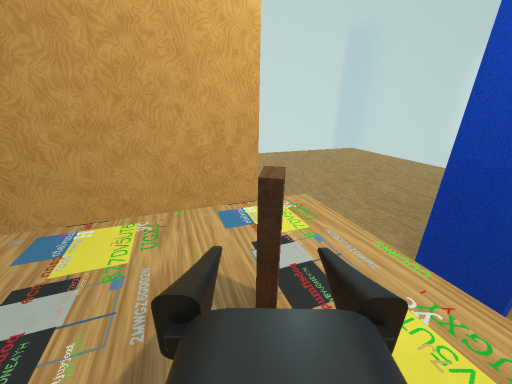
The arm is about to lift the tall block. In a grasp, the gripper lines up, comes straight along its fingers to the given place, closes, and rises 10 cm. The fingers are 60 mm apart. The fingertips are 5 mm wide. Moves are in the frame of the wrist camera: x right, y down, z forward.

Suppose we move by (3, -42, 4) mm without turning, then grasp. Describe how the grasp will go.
It's held firmly, and lifts cleanly.
